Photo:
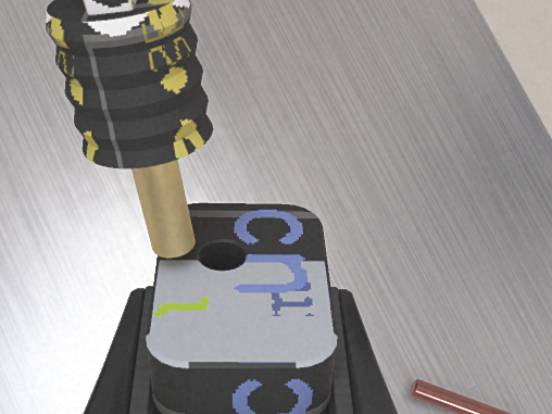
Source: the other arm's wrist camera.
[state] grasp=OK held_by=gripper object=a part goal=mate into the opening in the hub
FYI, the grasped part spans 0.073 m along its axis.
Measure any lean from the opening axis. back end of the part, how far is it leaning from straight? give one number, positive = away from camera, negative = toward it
+4°
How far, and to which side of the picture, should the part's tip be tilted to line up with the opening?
8° to the left
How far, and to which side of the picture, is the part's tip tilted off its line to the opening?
8° to the right
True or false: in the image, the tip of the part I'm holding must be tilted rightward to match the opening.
False
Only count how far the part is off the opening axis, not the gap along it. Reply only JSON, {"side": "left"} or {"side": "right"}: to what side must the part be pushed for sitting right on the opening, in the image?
{"side": "right"}
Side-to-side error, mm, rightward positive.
-6.9 mm
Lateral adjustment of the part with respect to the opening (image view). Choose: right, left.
Right
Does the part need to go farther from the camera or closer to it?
Farther from the camera, by 1.2 mm.
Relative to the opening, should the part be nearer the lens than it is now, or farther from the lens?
Farther
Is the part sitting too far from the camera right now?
No
